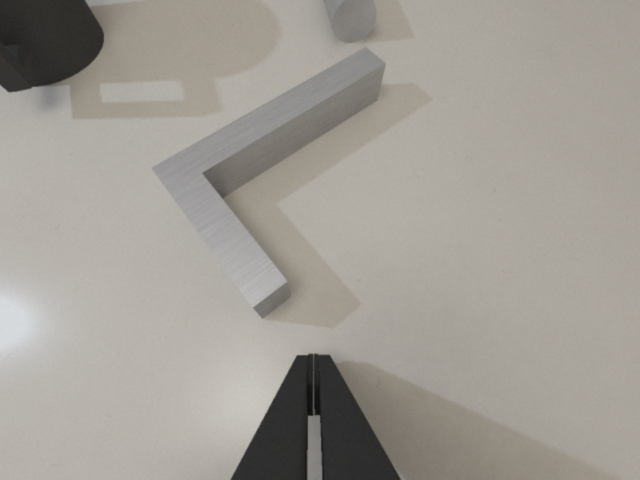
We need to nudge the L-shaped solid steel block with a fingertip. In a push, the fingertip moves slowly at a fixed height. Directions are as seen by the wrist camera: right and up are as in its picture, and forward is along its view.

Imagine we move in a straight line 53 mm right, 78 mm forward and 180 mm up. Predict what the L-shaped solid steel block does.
It slides along with almost no turn.

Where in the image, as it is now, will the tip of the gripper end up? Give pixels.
(397, 42)
